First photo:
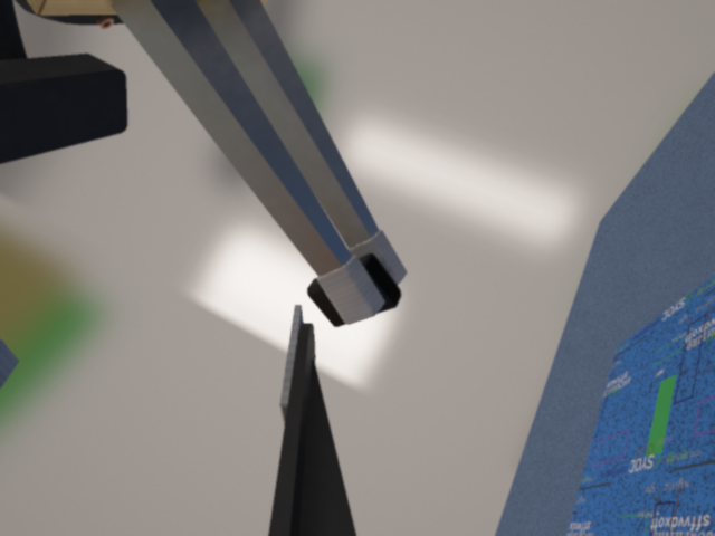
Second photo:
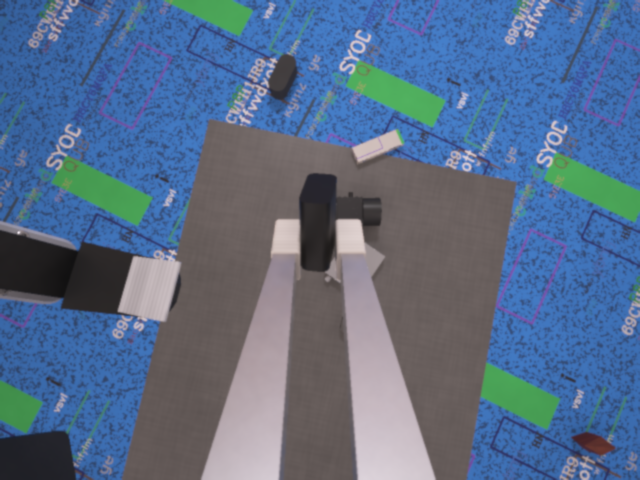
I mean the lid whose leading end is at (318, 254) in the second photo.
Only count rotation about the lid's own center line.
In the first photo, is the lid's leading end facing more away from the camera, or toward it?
Toward

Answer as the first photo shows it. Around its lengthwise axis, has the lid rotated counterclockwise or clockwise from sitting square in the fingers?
Counterclockwise

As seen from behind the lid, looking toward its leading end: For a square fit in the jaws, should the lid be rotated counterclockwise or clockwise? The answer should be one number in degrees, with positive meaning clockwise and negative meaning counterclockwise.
-9
